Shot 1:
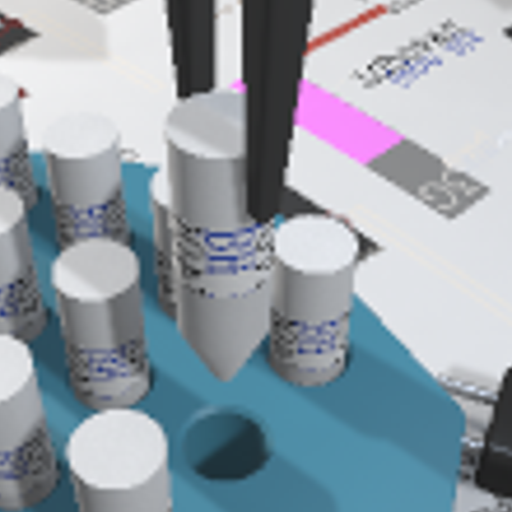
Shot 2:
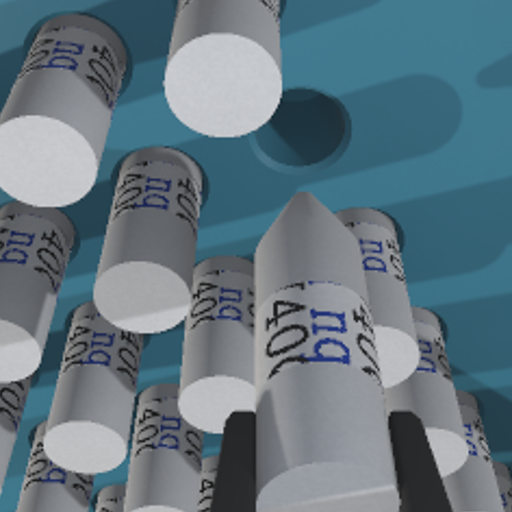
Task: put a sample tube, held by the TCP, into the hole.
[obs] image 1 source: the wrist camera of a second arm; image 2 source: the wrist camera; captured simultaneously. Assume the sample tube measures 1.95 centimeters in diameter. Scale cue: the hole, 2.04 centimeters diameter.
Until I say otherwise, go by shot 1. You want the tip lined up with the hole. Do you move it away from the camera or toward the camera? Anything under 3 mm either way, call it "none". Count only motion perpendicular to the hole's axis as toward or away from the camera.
none

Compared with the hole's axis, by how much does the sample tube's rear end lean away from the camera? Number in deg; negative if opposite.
0
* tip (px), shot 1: (224, 372)
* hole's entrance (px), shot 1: (224, 442)
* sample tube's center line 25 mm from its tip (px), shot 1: (223, 294)
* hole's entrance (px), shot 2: (299, 132)
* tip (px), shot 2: (303, 201)
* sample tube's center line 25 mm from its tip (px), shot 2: (310, 286)
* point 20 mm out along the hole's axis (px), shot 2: (303, 184)
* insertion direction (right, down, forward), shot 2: [0.01, -0.61, 0.79]
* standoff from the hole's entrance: 25.8 mm
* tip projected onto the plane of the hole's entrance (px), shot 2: (298, 131)
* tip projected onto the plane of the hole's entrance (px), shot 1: (224, 441)

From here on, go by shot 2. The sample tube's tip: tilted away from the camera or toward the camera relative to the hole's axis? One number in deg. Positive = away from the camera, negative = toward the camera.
0
